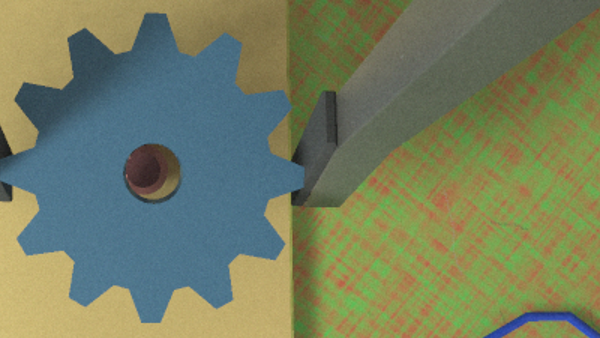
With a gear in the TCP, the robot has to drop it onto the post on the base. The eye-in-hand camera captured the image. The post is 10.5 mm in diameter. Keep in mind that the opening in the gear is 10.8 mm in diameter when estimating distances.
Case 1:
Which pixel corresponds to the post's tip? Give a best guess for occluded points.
[143, 170]
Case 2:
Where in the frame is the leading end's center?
[153, 171]
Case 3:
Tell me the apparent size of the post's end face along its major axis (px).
35
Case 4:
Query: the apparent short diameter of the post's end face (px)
34
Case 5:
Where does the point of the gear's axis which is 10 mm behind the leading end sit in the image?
[153, 173]
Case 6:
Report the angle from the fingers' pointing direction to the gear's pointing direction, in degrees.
21.8
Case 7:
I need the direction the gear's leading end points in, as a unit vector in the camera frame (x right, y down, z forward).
[-0.05, -0.20, 0.98]
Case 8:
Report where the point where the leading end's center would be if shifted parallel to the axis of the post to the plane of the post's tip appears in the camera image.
[153, 170]
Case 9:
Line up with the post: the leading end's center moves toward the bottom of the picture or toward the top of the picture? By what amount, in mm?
0.1 mm up
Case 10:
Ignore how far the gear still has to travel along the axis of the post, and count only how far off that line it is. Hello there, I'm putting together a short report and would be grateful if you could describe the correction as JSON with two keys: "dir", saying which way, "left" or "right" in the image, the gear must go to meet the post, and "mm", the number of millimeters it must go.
{"dir": "left", "mm": 2.1}
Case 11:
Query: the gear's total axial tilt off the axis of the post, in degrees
0.3
